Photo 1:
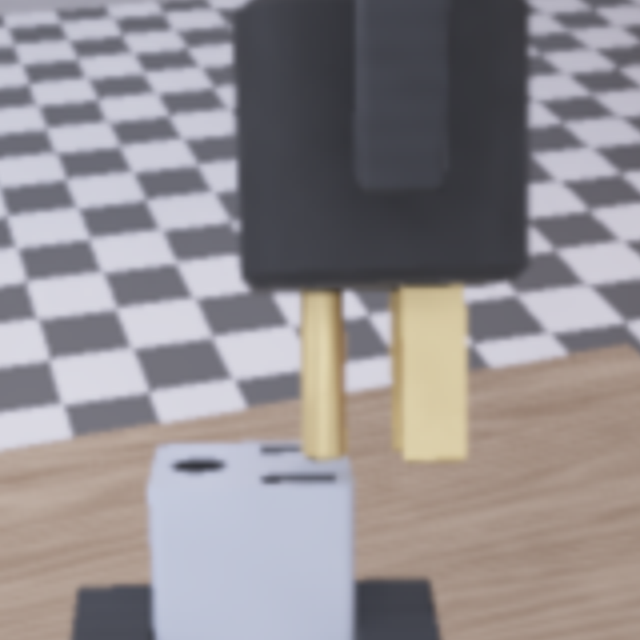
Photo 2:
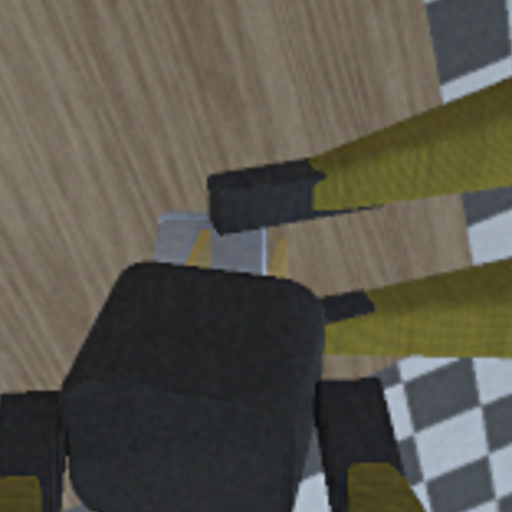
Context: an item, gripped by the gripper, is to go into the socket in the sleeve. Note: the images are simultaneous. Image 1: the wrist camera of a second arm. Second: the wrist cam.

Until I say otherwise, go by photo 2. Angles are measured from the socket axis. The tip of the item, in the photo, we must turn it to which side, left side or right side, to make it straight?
left

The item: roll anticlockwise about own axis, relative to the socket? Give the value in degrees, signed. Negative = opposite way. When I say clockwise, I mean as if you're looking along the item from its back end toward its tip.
-0.7

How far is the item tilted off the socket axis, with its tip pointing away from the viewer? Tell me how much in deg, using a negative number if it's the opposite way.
-1.2

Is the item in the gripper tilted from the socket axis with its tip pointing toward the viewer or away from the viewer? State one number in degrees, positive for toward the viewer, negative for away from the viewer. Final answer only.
1.2

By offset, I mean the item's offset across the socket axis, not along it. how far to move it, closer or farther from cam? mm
farther, 14.5 mm

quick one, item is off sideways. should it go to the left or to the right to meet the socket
to the left

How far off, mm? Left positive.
-5.6 mm
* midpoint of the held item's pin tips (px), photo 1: [379, 457]
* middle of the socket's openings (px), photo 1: [250, 464]
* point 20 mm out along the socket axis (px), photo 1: [246, 286]
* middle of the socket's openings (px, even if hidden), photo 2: [206, 333]
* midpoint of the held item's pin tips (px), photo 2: [245, 275]
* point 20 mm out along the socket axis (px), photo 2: [197, 409]
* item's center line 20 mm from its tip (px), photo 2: [217, 349]
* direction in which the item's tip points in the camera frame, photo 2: [0.27, -0.60, 0.75]
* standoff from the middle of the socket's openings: 2.2 mm
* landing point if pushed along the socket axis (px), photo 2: [245, 267]
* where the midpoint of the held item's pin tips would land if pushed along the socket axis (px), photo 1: [379, 477]

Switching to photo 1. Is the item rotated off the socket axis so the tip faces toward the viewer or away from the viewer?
toward

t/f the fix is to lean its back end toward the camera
true
